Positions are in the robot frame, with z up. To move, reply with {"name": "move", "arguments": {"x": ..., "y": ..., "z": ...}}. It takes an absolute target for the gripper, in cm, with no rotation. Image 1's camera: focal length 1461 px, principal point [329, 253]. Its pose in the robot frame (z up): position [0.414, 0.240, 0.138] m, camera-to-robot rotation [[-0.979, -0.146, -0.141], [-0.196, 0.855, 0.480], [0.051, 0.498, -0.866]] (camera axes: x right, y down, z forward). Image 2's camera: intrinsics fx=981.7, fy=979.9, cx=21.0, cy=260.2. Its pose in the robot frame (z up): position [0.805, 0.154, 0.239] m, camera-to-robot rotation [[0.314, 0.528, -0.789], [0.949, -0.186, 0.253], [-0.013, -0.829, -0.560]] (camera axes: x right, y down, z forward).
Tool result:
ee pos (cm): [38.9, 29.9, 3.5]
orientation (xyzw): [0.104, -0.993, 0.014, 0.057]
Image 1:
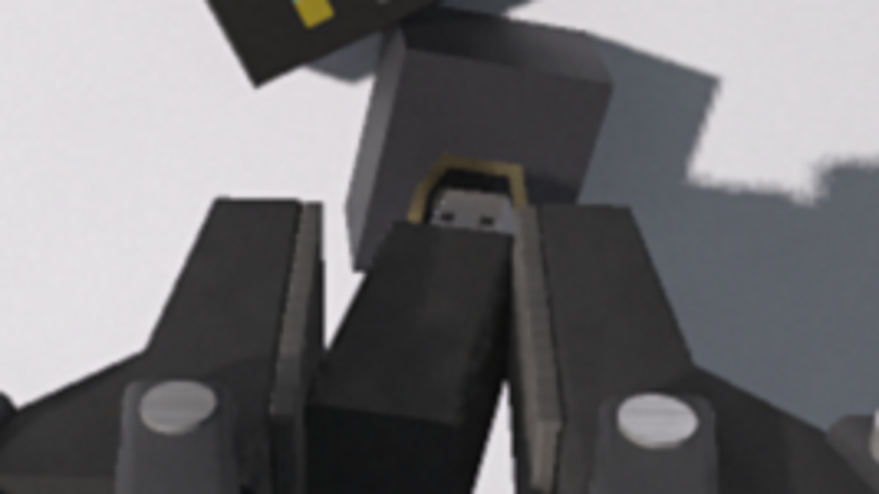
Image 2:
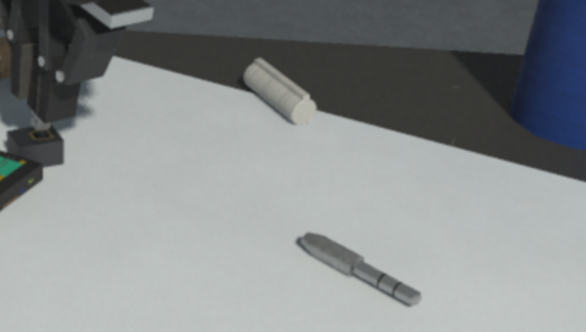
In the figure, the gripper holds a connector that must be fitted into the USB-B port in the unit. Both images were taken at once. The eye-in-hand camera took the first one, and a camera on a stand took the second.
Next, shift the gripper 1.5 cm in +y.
{"name": "move", "arguments": {"x": 38.9, "y": 31.4, "z": 3.5}}
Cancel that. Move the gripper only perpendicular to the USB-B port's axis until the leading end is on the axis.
{"name": "move", "arguments": {"x": 38.9, "y": 30.0, "z": 3.5}}
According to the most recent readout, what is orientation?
[0.104, -0.993, 0.014, 0.057]
